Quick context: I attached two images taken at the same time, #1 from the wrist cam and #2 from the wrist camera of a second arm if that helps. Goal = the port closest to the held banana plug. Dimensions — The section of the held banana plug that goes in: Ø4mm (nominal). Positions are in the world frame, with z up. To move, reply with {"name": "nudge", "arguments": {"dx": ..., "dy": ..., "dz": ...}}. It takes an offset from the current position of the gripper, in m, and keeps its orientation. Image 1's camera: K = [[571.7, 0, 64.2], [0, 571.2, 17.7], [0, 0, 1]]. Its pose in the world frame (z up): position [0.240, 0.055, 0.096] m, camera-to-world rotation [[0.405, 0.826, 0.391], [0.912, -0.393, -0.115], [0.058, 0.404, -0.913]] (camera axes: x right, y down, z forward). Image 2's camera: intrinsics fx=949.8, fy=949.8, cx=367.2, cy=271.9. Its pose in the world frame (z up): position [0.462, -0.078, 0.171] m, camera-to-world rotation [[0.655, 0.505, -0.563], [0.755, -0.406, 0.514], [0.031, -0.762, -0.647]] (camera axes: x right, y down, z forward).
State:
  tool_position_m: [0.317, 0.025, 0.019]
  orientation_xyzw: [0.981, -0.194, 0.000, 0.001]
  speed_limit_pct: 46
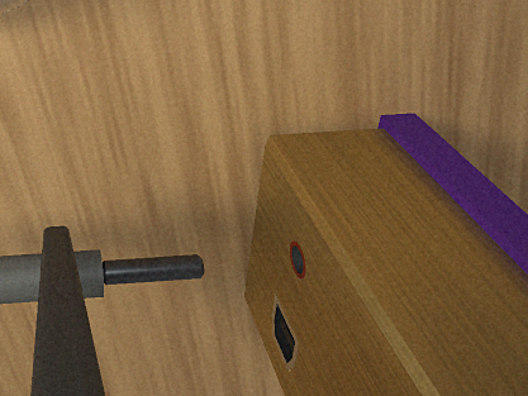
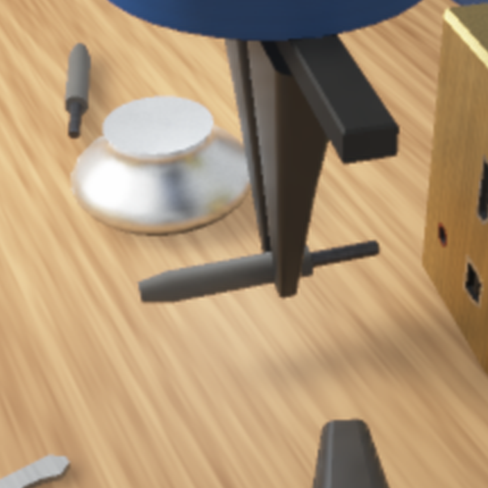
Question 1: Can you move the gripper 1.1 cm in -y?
{"name": "nudge", "arguments": {"dx": 0.000, "dy": -0.011, "dz": 0.000}}
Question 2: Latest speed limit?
46%
